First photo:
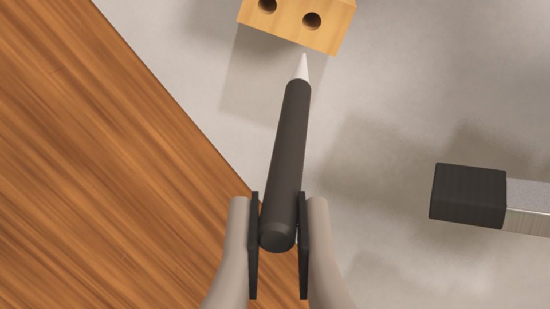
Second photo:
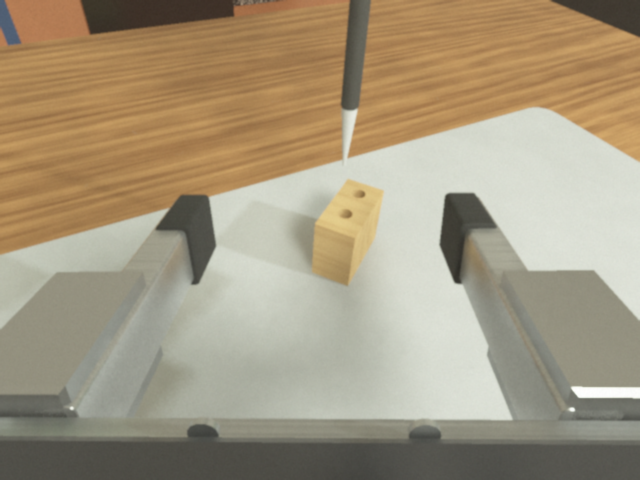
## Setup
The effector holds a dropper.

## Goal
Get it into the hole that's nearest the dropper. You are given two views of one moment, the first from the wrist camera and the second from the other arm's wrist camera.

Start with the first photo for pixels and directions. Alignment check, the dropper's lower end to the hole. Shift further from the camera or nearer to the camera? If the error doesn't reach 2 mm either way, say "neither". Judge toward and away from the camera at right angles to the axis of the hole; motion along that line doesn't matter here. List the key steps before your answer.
The first photo: tip at [303, 54], hole at [311, 21]
The second photo: tip at [343, 164], hole at [345, 213]
Let g be the gap along the axis, d the offset away from the first photo's camera, and s the offset to the right in the first photo
s ≈ -2.6 mm
In the first photo it looks 9.9 mm out along the axis: 0.29 g + 0.96 d + 0.02 s = 9.9
In the second photo it looks 19.9 mm out along the axis: 0.76 g - 0.03 d - 0.65 s = 19.9
Solving: g = 24.1 mm, d = 3.1 mm
Answer: nearer
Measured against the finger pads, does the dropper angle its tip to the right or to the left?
right
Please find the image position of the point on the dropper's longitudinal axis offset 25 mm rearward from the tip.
[298, 88]
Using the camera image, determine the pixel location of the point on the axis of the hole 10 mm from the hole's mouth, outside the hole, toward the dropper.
[311, 30]
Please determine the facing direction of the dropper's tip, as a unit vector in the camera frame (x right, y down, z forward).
[0.10, -0.52, 0.85]
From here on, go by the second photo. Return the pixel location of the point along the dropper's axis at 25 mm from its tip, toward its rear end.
[349, 108]
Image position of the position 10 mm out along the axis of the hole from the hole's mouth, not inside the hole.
[347, 196]
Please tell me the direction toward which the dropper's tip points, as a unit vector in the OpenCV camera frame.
[-0.06, 0.75, 0.66]
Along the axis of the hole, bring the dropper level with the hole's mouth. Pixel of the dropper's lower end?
[338, 209]
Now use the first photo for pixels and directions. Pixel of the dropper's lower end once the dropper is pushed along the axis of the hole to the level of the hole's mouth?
[304, 30]
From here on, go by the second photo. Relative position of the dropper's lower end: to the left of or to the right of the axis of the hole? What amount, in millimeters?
3.0 mm left
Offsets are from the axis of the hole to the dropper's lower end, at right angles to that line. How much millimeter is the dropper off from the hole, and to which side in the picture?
3.0 mm to the left
